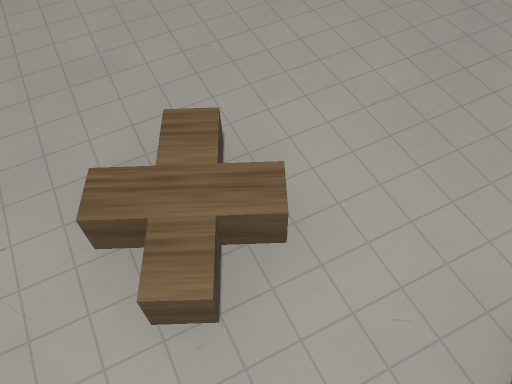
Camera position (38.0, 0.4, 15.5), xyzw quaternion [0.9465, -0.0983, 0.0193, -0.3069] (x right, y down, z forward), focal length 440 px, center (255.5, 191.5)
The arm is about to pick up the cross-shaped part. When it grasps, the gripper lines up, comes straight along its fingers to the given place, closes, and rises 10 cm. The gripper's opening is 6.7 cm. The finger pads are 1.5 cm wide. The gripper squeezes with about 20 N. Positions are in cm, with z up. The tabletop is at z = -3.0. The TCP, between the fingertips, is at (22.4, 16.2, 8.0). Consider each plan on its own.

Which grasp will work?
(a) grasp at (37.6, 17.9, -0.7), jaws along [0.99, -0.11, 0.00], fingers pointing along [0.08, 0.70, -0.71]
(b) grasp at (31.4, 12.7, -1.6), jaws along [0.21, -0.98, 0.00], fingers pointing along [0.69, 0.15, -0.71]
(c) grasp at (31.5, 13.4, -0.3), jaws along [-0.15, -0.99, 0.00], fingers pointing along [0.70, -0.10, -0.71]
(a)

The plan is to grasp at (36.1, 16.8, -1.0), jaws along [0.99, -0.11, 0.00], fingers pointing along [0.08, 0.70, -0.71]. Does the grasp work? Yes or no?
Yes

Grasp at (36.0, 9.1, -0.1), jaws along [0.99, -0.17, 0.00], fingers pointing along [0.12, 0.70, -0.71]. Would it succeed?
Yes.

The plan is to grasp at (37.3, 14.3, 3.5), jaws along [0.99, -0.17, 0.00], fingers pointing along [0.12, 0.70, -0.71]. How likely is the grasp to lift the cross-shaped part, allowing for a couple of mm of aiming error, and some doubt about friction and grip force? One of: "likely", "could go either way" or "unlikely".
unlikely

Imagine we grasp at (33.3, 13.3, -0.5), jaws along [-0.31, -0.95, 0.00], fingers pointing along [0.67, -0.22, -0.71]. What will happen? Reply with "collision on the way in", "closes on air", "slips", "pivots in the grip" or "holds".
holds

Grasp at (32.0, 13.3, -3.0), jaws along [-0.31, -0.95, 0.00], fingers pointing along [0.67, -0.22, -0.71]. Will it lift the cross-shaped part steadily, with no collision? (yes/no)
no
